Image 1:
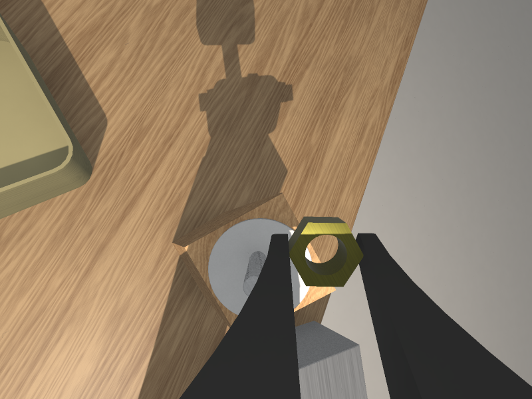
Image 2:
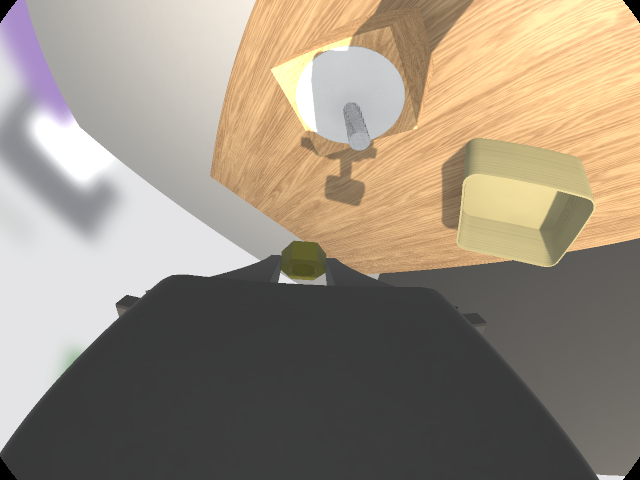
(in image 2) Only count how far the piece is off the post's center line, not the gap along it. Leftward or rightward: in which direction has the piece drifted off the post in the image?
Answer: Leftward
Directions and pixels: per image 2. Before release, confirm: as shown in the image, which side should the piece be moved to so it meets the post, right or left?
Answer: Right
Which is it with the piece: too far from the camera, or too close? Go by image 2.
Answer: Too far from the camera, 26.4 mm.
